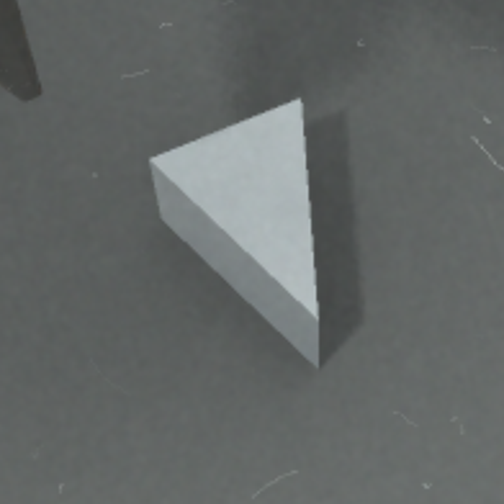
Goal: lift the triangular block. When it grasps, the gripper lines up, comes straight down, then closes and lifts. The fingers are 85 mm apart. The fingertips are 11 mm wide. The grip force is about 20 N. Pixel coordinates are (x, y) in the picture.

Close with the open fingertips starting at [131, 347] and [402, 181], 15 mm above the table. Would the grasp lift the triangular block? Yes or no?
Yes
